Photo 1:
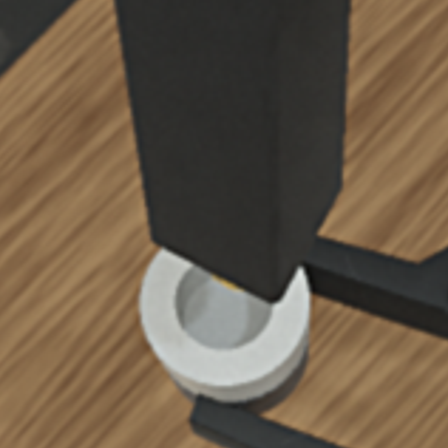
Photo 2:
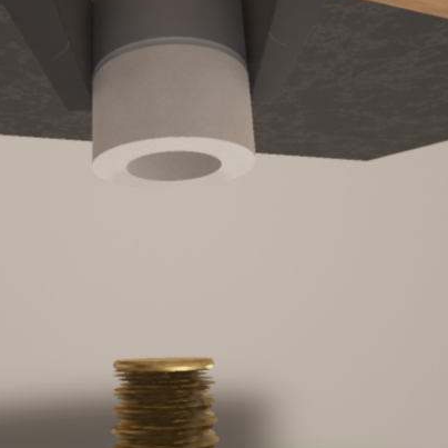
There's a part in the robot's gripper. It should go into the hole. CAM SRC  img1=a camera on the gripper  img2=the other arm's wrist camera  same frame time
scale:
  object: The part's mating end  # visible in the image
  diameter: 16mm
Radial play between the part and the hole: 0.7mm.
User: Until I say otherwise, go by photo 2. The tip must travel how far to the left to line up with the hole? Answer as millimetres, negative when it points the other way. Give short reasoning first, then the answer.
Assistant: Tip at x=163, y=359, hole at x=173, y=167
Gap along the axis ≈ 32.5 mm
Pushed straight in, it lands at x=157, y=158
Its miss has a component of 16.4 px to the left
Scale that way ≈ 5.65 px/mm
Offset = 16.4 / 5.65 = 2.9 mm
Answer: -2.9

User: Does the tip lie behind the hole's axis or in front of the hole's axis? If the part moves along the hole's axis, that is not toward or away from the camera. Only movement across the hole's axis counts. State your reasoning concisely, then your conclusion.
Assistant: Photo 2: tip at x=163, y=359, hole at x=173, y=167
Photo 1: tip at x=248, y=242, hole at x=224, y=301
Let g be the gap along the axis, d the offset away from photo 2's camera, and s the offset to the right in photo 2
s ≈ -2.9 mm
In photo 2 it looks 29.2 mm out along the axis: 0.95 g + 0.31 d + 0.01 s = 29.2
In photo 1 it looks 5.9 mm across the axis (right is positive): -0.8 d - 0.6 s = 5.9
Solving: g = 32.5 mm, d = -5.2 mm
Answer: in front
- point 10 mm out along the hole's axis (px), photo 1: x=219, y=286
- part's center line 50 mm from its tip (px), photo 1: x=241, y=112
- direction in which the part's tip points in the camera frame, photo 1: [0.07, 0.33, 0.94]
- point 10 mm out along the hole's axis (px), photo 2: x=176, y=221
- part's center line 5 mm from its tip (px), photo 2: x=164, y=394
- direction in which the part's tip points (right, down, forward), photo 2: [-0.02, -0.95, 0.31]
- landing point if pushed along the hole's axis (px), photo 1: x=257, y=296

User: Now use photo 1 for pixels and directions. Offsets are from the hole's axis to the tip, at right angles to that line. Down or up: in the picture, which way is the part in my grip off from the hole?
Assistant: up

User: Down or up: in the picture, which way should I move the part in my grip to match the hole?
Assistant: down

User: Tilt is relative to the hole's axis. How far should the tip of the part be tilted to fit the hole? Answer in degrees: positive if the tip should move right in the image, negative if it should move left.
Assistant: +2°

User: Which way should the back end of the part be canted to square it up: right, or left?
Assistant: It should be canted left.
